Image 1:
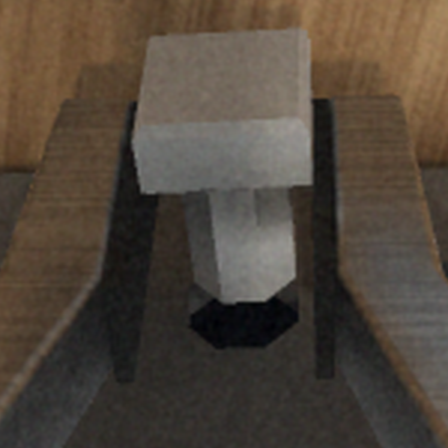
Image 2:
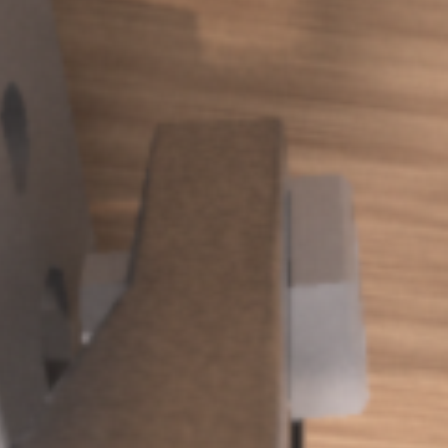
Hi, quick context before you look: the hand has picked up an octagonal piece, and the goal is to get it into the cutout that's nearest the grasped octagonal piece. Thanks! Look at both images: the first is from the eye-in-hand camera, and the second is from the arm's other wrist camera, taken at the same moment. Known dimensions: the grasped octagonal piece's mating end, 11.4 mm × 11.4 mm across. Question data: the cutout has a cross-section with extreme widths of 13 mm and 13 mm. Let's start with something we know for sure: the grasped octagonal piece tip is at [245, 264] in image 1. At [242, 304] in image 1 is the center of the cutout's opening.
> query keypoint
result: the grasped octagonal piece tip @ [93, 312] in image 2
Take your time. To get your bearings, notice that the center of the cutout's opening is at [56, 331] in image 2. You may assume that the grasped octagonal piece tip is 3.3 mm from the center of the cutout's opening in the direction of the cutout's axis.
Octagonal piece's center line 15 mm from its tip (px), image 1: [234, 166]
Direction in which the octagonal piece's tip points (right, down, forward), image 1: [0.05, 0.82, 0.57]
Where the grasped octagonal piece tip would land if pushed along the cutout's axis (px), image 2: [61, 314]
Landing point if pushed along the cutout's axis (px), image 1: [246, 285]

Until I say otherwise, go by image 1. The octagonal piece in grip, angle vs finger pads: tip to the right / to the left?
Right

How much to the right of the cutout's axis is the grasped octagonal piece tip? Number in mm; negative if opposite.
0.6

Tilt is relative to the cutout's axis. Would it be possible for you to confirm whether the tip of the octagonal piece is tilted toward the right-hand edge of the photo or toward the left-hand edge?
It is tilted toward the right-hand edge.

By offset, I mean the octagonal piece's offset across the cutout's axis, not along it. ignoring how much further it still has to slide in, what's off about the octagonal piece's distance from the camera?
it's too far

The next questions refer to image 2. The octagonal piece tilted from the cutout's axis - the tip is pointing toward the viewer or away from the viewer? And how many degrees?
2 deg away

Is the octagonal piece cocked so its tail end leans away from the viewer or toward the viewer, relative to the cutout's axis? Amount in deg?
2 deg toward
